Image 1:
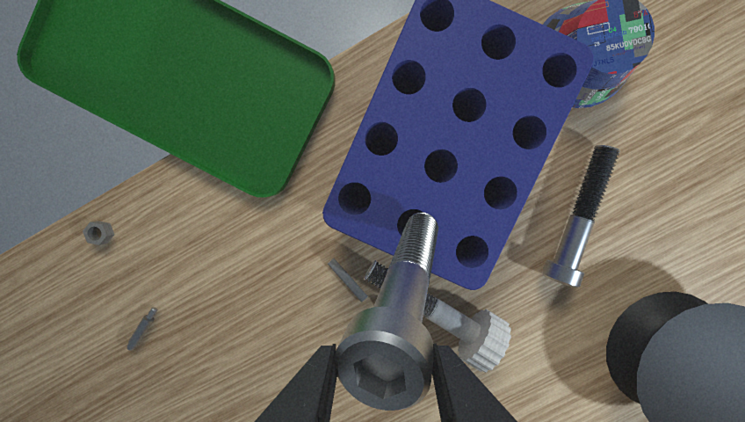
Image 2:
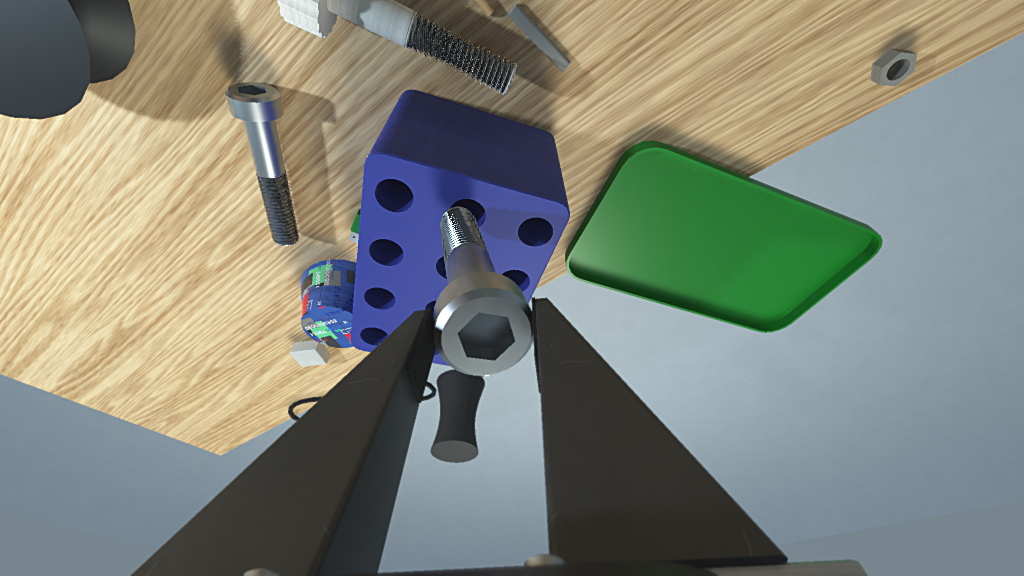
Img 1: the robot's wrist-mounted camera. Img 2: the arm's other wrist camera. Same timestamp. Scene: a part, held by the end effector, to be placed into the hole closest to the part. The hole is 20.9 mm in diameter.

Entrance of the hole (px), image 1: (413, 225)
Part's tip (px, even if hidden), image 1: (422, 226)
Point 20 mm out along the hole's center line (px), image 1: (416, 229)
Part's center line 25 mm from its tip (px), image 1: (417, 244)
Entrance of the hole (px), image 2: (467, 214)
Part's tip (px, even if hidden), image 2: (458, 223)
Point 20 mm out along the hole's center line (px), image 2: (464, 235)
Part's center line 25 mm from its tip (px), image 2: (461, 237)
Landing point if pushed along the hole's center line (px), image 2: (459, 215)
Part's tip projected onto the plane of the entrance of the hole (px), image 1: (421, 225)

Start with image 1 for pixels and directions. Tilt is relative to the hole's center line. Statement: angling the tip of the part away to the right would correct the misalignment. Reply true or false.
false

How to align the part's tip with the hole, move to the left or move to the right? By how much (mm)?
4.8 mm left

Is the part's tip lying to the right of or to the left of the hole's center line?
Right

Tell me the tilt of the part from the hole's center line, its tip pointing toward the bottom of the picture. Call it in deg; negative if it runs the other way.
-16

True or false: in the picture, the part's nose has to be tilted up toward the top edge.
False

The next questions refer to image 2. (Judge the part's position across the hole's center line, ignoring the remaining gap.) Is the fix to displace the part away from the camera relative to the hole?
No

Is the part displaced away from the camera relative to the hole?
Yes
